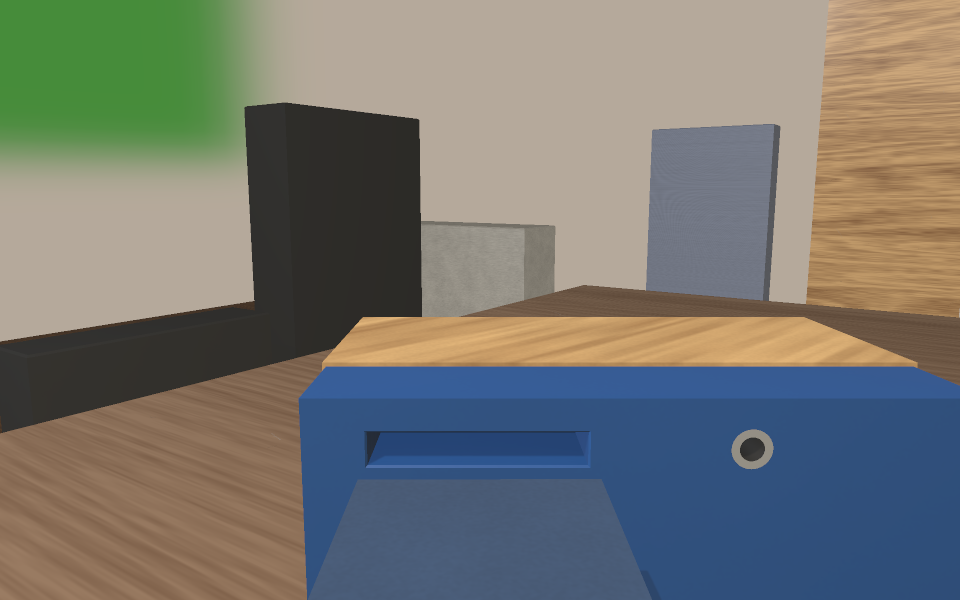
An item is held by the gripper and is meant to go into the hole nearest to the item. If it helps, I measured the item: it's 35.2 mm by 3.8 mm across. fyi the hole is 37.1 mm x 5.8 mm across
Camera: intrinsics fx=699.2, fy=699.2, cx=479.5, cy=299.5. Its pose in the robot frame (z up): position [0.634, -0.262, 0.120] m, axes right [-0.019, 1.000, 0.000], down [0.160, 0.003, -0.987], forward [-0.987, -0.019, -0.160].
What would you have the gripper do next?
It's lined up and straight, so push it straight in.

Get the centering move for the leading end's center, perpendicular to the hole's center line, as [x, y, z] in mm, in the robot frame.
[0.0, -0.3, 0.2]

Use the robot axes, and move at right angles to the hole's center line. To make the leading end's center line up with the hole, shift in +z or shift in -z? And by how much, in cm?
+z, 0.02 cm

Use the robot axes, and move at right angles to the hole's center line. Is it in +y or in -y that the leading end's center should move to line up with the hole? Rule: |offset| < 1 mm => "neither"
neither

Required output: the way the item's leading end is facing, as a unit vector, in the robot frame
[-1.00, -0.02, 0.00]

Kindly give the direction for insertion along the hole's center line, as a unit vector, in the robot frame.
[-1.00, -0.02, 0.00]

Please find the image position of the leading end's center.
x=479, y=491

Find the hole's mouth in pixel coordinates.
x=477, y=449

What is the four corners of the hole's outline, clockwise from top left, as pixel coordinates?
x=366, y=432, x=589, y=432, x=588, y=465, x=367, y=465

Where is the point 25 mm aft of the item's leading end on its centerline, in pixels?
x=479, y=588

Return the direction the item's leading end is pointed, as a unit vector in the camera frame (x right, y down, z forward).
[0.00, -0.16, 0.99]

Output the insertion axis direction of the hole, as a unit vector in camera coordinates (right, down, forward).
[0.00, -0.16, 0.99]

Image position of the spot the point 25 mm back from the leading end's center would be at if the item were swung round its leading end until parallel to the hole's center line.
x=479, y=589

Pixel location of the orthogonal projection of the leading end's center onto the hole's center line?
x=477, y=490

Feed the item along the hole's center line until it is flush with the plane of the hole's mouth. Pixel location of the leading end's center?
x=479, y=450
